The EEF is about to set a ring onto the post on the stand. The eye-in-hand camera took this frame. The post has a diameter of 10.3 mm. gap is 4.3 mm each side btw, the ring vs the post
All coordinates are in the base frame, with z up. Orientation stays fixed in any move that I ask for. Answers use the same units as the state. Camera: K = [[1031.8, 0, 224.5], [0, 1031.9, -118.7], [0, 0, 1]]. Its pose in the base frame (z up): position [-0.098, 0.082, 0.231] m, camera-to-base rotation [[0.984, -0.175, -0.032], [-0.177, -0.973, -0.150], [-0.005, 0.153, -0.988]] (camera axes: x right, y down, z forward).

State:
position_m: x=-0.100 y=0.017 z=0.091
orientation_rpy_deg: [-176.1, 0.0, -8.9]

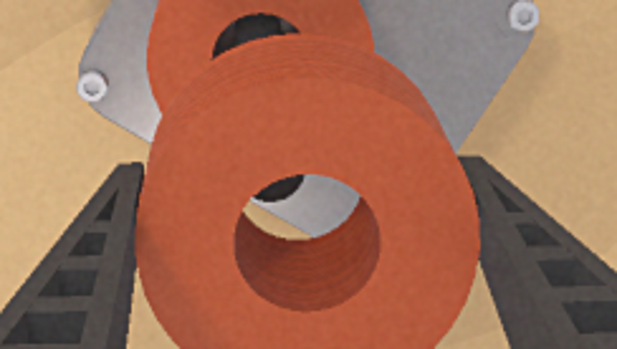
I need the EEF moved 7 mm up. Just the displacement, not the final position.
x=0.000 y=0.000 z=0.007
